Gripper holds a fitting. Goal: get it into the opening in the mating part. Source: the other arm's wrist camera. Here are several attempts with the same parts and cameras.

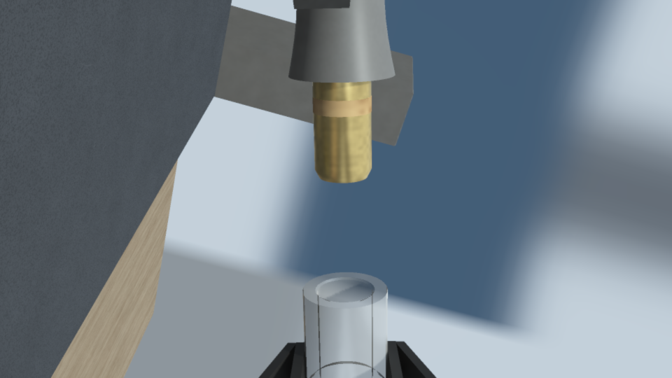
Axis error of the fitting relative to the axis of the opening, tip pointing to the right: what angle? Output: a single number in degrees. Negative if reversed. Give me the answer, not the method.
0.0

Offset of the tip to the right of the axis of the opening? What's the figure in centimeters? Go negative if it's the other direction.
0.00

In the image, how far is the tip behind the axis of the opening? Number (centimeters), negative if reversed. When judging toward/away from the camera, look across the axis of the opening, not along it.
0.00

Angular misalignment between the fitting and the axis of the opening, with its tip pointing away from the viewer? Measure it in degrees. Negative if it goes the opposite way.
0.0

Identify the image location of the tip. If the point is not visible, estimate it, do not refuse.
(343, 176)

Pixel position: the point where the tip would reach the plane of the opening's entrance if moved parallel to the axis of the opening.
(345, 289)

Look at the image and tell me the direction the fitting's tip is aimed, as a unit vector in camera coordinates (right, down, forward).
[0.02, 0.96, 0.29]

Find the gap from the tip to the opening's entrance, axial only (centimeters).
2.18

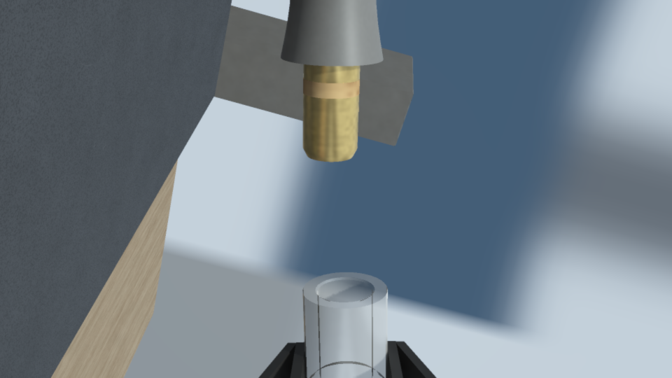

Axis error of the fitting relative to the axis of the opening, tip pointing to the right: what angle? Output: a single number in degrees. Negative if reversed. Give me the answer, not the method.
-2.4

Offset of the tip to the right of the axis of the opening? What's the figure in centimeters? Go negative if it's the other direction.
-0.24

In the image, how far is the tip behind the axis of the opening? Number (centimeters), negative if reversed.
0.62

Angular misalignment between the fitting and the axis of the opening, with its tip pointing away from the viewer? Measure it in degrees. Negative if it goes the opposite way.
2.5

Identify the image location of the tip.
(329, 155)

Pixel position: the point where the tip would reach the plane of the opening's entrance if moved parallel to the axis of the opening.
(332, 275)

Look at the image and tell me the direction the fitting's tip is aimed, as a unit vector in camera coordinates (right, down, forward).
[-0.02, 0.94, 0.33]

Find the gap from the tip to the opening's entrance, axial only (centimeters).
2.42

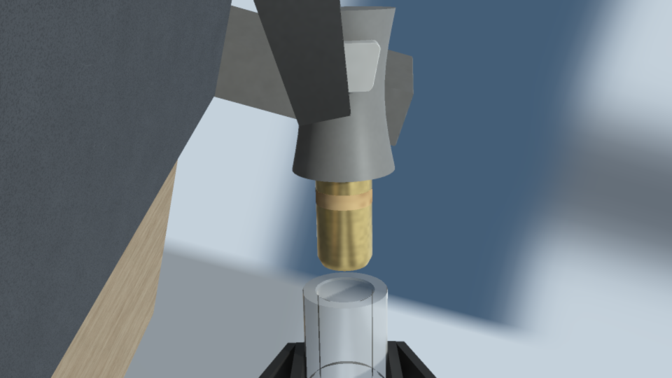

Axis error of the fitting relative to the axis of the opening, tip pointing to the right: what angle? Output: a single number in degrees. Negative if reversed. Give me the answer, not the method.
0.0

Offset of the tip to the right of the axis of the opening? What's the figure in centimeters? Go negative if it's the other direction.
0.01

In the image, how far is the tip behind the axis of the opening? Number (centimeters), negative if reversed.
0.00

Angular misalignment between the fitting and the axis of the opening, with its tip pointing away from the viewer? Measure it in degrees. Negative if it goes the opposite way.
0.0

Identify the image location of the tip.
(344, 261)

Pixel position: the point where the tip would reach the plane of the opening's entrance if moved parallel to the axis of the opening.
(345, 289)

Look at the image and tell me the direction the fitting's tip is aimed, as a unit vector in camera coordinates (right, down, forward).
[0.02, 0.96, 0.29]

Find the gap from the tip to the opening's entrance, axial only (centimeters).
0.55

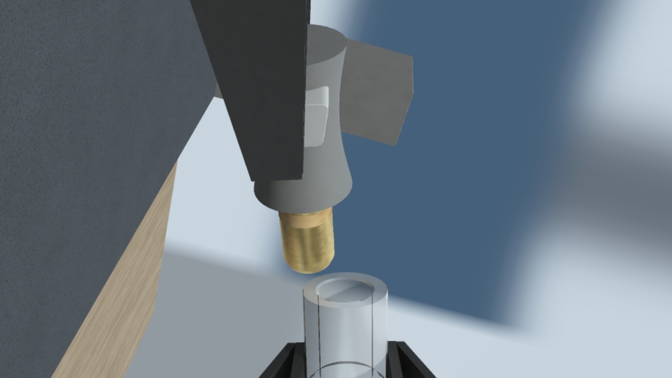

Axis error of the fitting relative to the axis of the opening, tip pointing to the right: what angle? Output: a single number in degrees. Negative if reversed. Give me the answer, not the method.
2.0

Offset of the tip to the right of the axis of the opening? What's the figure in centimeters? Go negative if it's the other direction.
-0.67

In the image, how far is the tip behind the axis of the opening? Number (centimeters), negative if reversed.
0.93

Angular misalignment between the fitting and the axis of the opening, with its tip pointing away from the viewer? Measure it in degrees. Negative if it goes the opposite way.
17.5

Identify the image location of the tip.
(309, 259)

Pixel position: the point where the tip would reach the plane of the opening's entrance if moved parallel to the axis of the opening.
(309, 270)

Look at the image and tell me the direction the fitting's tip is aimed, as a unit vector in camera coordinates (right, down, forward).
[0.04, 0.83, 0.56]

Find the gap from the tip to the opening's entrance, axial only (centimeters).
0.23

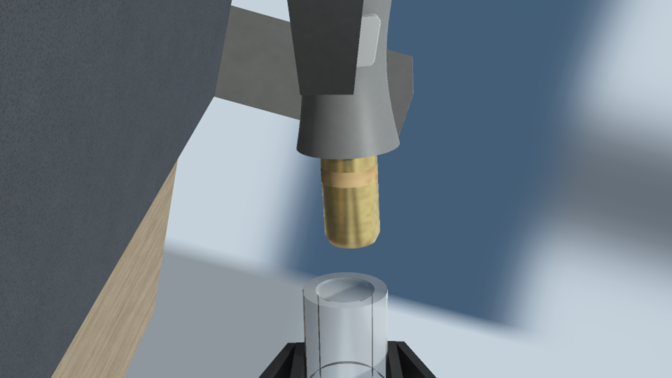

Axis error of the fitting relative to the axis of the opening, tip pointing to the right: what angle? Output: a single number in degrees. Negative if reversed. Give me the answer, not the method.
2.2

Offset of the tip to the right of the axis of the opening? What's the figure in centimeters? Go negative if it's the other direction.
0.16

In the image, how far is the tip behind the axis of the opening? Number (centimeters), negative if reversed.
0.09

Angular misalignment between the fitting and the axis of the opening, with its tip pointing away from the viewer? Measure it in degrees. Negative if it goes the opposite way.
1.5

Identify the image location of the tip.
(352, 239)

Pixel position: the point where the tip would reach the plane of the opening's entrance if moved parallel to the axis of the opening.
(353, 287)

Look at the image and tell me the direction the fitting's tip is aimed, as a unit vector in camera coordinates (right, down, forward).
[0.06, 0.95, 0.31]

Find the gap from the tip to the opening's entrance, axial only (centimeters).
0.96

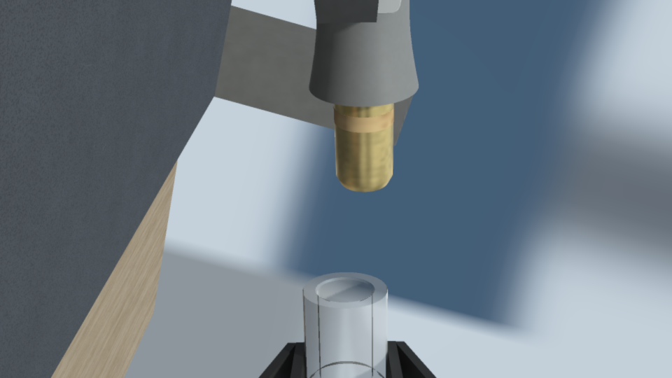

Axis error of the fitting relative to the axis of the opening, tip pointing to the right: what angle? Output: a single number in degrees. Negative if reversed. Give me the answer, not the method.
0.3

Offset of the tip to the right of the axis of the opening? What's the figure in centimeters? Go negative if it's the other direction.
0.37

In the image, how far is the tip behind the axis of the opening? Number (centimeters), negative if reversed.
0.03

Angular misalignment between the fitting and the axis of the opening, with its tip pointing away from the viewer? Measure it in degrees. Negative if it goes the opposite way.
12.8

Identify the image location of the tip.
(364, 180)

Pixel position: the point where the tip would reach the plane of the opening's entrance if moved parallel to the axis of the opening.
(365, 288)

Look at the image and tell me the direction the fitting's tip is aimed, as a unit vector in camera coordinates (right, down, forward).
[0.03, 0.87, 0.49]

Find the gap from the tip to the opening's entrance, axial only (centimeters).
2.10

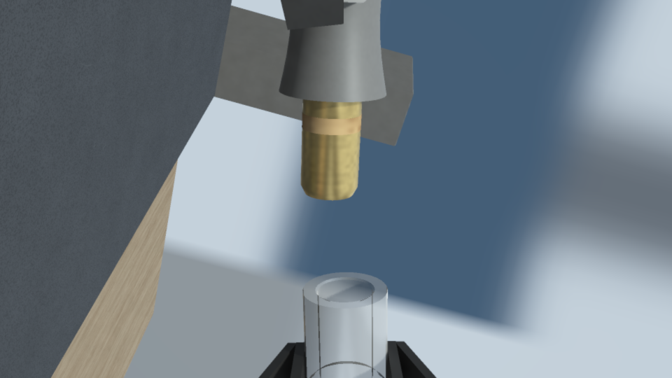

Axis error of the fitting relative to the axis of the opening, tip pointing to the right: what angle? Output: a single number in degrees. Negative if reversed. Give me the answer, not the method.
-3.3

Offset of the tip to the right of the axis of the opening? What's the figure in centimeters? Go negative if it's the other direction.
-0.26

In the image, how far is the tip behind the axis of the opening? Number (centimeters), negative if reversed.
-0.13

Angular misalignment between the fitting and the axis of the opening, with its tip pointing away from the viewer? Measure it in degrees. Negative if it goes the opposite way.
1.2

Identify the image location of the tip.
(328, 192)

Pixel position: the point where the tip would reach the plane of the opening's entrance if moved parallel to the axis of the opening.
(331, 292)

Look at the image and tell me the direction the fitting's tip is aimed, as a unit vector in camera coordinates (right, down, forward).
[-0.04, 0.95, 0.31]

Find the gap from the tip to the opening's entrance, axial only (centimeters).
1.93

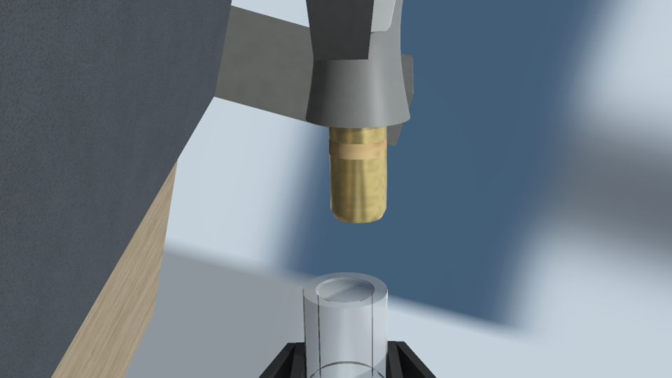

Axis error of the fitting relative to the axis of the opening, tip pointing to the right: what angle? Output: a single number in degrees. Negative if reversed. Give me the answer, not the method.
0.0

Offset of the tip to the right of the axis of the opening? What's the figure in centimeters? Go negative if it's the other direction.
0.26

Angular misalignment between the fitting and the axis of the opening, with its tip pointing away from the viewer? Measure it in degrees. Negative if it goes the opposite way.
0.0

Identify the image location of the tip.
(358, 215)

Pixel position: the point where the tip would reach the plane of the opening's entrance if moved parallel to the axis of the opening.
(359, 289)

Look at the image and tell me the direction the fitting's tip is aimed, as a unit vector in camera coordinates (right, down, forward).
[0.02, 0.96, 0.29]

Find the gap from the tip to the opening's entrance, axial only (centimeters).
1.45
